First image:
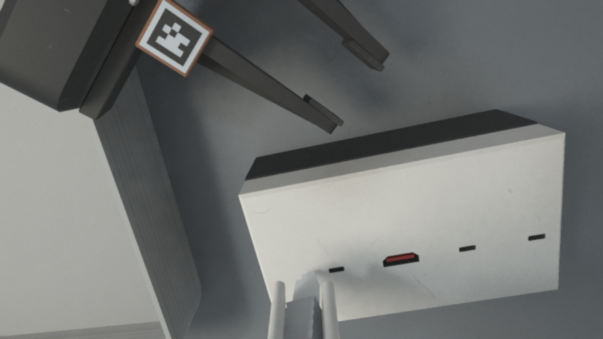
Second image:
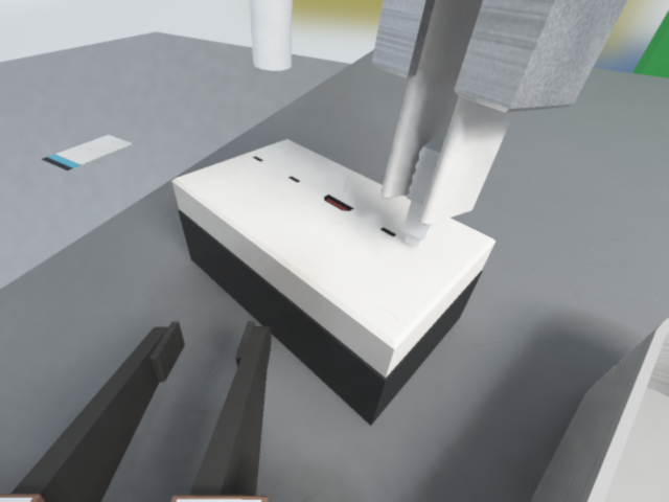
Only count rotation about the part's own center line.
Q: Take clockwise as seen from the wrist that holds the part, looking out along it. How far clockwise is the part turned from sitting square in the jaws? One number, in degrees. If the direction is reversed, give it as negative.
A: -22
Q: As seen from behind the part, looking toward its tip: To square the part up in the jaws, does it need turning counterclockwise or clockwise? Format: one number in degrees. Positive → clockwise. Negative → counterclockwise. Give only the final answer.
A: +22
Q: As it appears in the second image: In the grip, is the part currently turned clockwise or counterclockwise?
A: Counterclockwise
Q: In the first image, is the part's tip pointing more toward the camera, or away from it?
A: Away
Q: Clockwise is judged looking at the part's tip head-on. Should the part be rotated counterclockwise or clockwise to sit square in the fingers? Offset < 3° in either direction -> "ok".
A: Counterclockwise
